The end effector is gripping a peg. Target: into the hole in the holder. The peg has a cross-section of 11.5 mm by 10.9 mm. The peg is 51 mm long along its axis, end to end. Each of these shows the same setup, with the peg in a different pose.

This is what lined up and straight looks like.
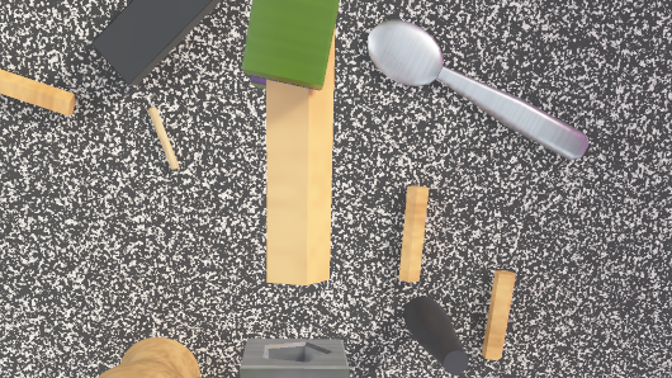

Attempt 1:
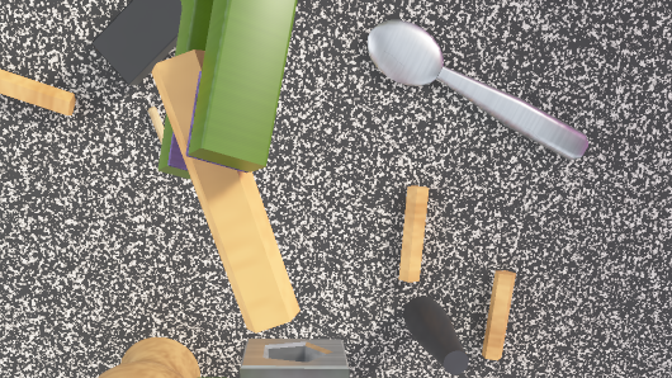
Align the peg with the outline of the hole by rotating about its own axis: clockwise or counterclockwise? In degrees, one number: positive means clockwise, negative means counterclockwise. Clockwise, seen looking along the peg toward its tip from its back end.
+19
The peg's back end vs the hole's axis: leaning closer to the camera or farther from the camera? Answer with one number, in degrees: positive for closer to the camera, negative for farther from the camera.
-1
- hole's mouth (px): (294, 351)

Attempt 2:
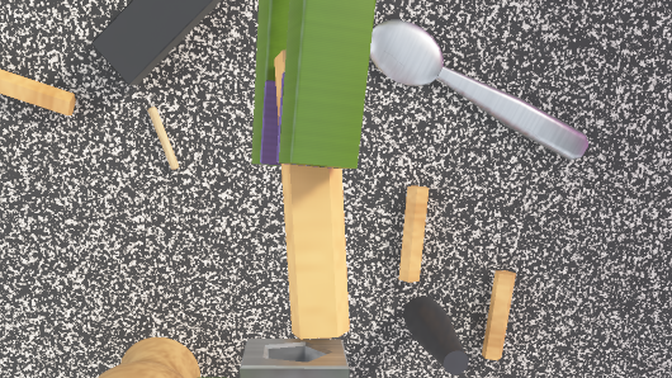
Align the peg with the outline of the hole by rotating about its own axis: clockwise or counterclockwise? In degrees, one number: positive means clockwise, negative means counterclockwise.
+13
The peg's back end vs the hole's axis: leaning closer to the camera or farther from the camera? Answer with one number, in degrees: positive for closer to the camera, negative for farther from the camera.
-4
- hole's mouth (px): (294, 351)
